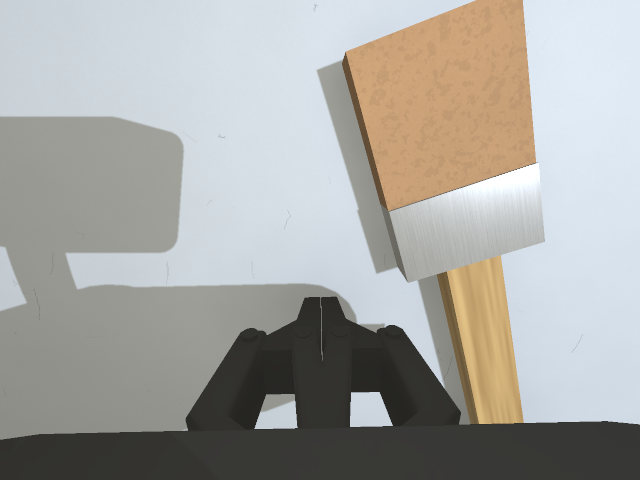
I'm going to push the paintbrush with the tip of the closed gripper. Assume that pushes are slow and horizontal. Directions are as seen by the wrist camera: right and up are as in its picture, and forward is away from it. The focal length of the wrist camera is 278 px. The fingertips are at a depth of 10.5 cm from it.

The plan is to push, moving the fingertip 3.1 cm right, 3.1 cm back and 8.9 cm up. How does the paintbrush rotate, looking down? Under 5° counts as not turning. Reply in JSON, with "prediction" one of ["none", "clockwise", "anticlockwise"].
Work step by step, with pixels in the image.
The push goes from (321, 315) to (439, 10).
In the image, it goes mostly up.
The center of mass is at (466, 263).
The push's line passes left of the center of mass.
Pushing up, left of the center of mass, turns it clockwise.
Answer: {"prediction": "clockwise"}

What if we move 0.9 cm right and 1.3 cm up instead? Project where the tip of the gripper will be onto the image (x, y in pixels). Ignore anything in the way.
(344, 281)
